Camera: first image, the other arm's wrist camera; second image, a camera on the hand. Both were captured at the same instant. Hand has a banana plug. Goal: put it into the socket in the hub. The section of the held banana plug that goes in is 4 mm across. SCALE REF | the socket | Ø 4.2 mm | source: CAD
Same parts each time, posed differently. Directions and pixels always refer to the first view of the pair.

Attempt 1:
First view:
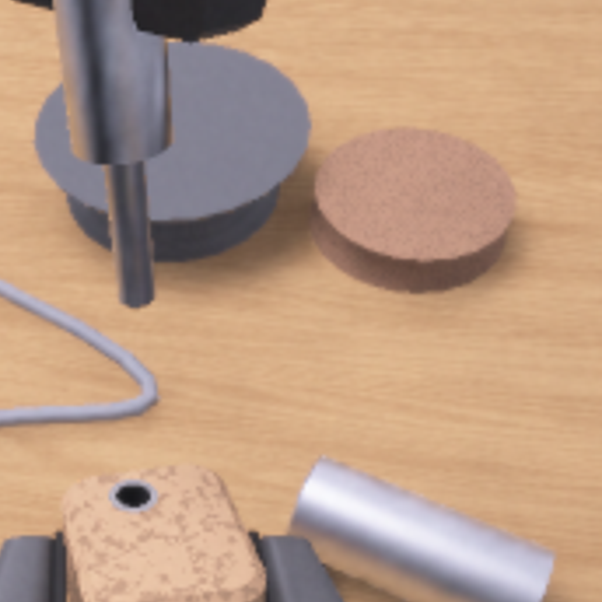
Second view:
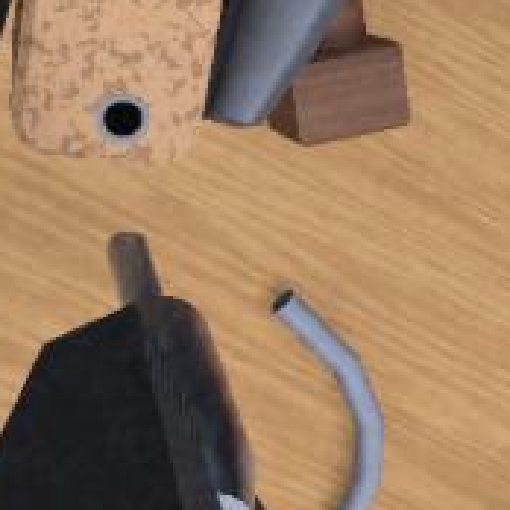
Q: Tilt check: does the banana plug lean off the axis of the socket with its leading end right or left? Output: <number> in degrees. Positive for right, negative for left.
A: +4
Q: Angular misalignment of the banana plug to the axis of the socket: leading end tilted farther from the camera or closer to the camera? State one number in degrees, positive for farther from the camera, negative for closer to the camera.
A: +4
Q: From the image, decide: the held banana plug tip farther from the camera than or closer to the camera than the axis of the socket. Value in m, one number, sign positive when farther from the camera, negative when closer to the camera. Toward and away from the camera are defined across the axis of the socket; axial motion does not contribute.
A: +0.0008
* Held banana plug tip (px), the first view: [137, 301]
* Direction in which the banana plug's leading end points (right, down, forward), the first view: [0.12, 0.80, 0.58]

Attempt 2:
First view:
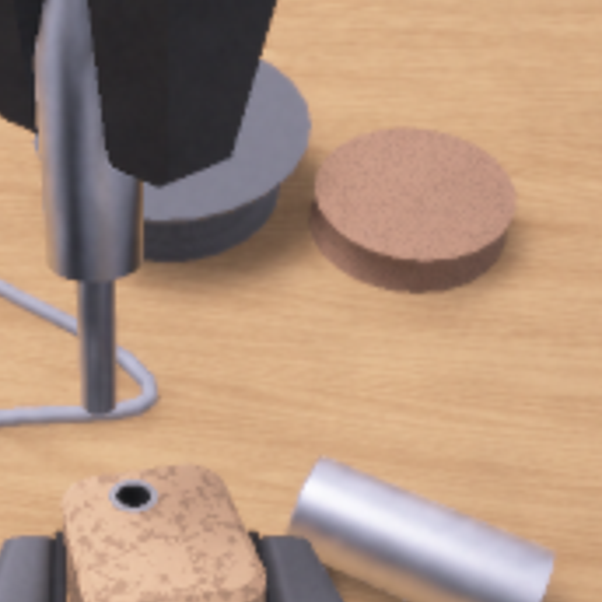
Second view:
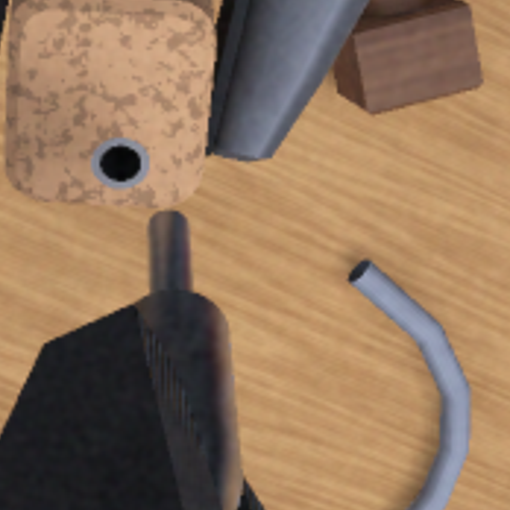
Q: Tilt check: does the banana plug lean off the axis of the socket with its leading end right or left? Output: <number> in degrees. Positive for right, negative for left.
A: 0
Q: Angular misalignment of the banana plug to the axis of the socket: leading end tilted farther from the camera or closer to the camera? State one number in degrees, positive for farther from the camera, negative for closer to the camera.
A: 0
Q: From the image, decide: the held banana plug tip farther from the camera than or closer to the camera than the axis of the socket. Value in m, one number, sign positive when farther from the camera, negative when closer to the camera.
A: -0.0034
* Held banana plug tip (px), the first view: [99, 407]
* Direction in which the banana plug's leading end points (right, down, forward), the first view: [0.04, 0.84, 0.54]

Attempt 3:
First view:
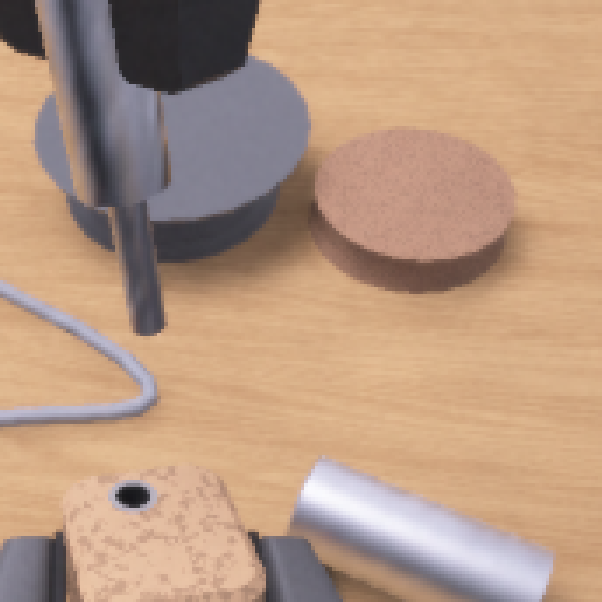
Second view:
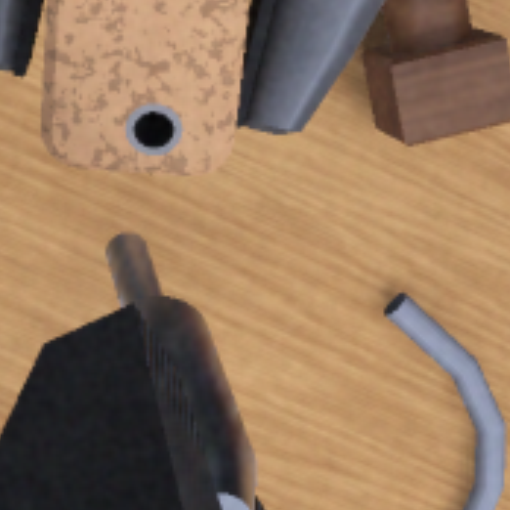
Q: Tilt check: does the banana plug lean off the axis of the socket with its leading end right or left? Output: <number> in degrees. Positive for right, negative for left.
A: +8
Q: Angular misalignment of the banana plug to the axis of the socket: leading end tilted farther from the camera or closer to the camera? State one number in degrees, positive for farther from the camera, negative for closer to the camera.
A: +5
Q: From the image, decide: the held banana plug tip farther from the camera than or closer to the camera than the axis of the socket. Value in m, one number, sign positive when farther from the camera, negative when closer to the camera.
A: +0.0022
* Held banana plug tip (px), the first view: [149, 329]
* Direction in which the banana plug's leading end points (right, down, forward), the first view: [0.19, 0.79, 0.59]

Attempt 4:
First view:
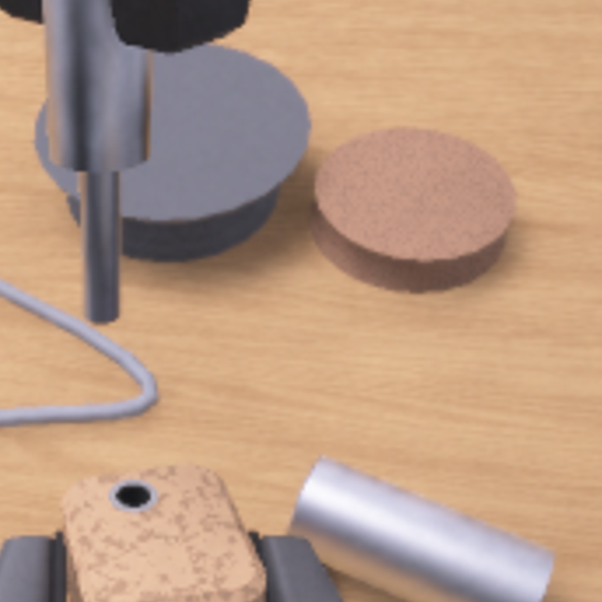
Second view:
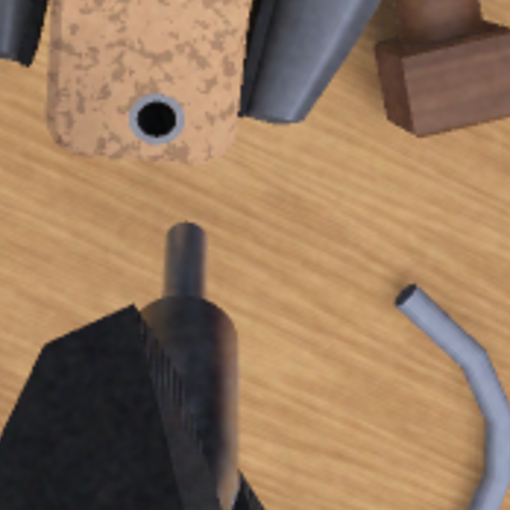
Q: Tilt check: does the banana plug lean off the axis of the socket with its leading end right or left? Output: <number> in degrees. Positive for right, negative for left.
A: -1
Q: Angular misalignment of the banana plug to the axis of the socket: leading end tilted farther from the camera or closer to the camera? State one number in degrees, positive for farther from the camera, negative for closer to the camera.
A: 0
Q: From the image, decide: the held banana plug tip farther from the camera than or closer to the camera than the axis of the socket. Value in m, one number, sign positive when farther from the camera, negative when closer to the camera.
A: -0.0010
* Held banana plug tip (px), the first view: [102, 318]
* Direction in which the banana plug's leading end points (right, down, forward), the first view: [0.03, 0.85, 0.53]

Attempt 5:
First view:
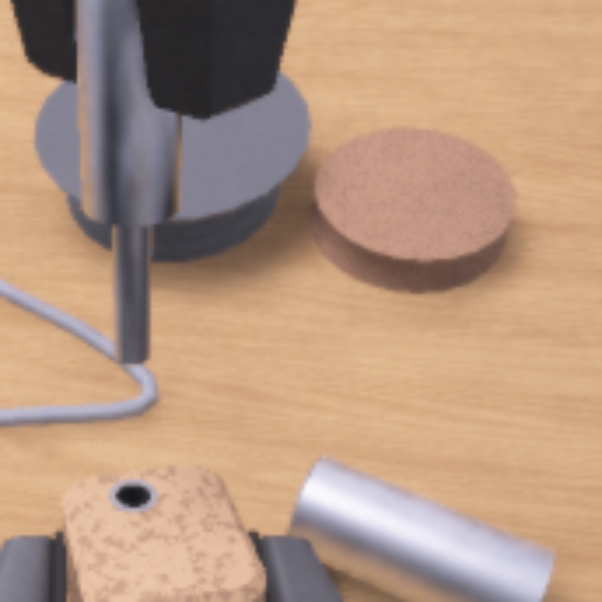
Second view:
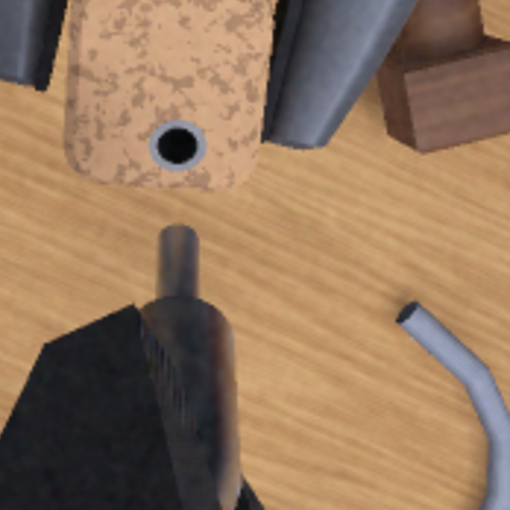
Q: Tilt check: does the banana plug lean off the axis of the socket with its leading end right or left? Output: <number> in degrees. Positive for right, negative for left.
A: 0
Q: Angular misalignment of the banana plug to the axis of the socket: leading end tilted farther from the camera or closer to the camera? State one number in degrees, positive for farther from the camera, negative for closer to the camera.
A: 0
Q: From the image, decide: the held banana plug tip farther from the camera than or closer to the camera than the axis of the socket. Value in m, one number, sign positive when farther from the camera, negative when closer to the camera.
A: 0.0000
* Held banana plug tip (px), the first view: [132, 359]
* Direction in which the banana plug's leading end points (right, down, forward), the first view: [0.04, 0.84, 0.54]

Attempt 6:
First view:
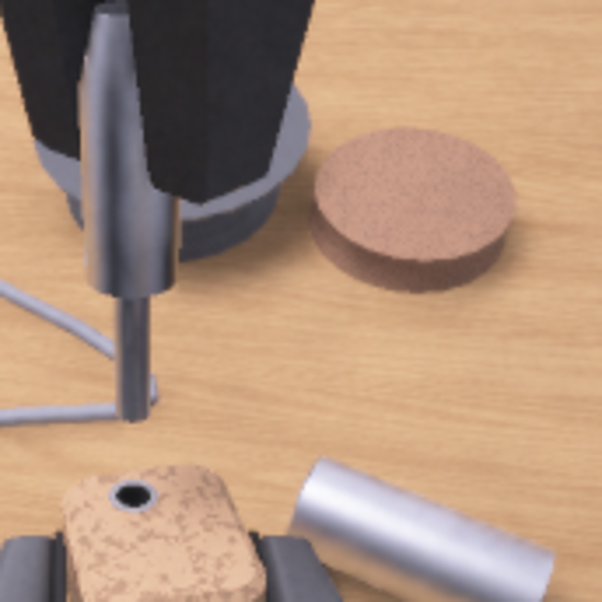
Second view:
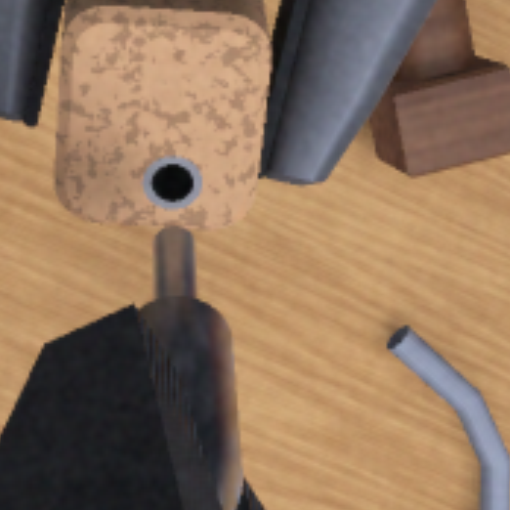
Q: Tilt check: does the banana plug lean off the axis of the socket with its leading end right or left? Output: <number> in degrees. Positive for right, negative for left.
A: 0
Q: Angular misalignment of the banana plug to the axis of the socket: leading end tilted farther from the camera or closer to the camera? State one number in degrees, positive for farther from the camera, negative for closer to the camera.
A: 0
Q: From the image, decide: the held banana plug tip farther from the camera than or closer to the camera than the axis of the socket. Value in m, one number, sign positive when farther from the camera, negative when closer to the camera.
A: +0.0001
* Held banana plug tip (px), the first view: [133, 416]
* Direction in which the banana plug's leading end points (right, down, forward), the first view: [0.04, 0.84, 0.54]
